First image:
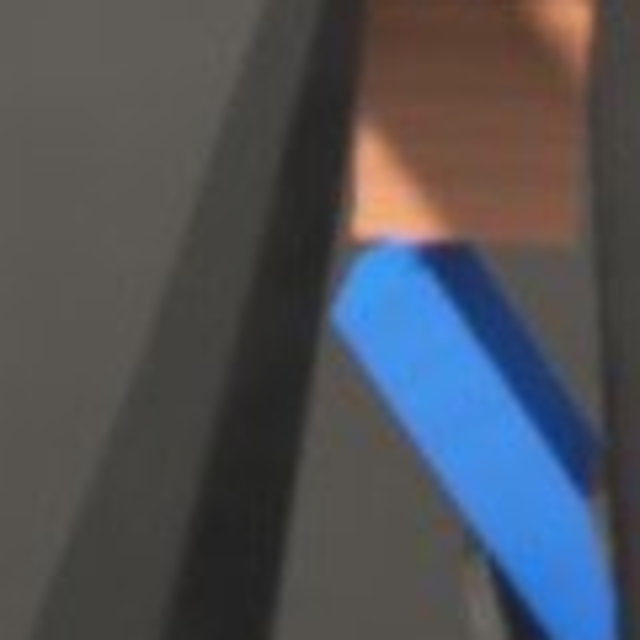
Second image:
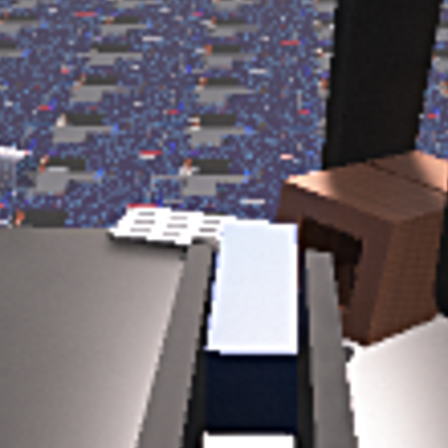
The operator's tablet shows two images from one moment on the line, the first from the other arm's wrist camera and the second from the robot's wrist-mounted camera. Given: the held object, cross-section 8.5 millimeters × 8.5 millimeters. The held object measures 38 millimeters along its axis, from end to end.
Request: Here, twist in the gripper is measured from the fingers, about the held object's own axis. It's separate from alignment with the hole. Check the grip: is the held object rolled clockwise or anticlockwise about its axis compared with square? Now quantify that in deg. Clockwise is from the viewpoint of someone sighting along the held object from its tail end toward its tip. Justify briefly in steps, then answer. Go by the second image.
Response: Across its tip, its midline runs from (222, 257) to (295, 258)
Square in the fingers, that would run from (222, 255) to (295, 259)
So it's rolled about 2° anticlockwise
Answer: 2° anticlockwise
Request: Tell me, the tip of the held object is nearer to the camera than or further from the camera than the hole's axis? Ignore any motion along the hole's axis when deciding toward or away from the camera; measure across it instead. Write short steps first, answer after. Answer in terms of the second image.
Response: The second image: tip at (259, 257), hole at (324, 262)
The first image: tip at (391, 262), hole at (467, 197)
Let g be the gap along the axis, d the offset away from the second image's camera, and s the offset downward in the second image
s ≈ -2.8 mm
In the second image it looks 7.1 mm out along the axis: 0.56 g + 0.83 d + 0.01 s = 7.1
In the first image it looks 5.0 mm out along the axis: 0.92 g - 0.22 d - 0.32 s = 5.0
Solving: g = 5.6 mm, d = 4.8 mm
Answer: Further
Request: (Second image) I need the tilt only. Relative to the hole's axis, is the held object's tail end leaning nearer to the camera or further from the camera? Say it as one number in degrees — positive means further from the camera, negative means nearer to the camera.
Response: -30
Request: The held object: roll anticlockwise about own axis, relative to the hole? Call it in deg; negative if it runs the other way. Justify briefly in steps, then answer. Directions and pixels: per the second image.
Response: Across its tip, its midline runs from (222, 257) to (295, 258)
Matched to the hole, that would run from (223, 250) to (294, 264)
So it's rolled about 10° anticlockwise
Answer: 10
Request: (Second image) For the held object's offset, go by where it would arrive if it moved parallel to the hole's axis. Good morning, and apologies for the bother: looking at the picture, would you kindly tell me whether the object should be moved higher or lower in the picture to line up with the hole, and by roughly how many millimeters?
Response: Lower, by 2.8 mm
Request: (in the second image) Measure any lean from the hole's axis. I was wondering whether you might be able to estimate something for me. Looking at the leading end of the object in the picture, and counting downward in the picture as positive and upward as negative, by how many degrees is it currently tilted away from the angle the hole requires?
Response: -19°
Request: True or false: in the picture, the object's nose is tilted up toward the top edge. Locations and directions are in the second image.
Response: True
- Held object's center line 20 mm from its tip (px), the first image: (529, 468)
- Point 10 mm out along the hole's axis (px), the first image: (461, 321)
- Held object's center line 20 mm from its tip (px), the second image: (255, 321)
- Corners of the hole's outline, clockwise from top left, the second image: (301, 216), (362, 241), (346, 309), (287, 283)
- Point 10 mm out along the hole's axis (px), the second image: (276, 277)
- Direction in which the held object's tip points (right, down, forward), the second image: [0.01, -0.28, 0.96]
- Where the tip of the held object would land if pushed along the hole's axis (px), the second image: (285, 250)
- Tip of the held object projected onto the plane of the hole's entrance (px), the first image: (395, 192)
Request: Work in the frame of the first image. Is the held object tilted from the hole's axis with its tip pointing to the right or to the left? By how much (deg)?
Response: 35° left
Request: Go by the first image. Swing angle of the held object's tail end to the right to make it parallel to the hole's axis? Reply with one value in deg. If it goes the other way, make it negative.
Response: -35
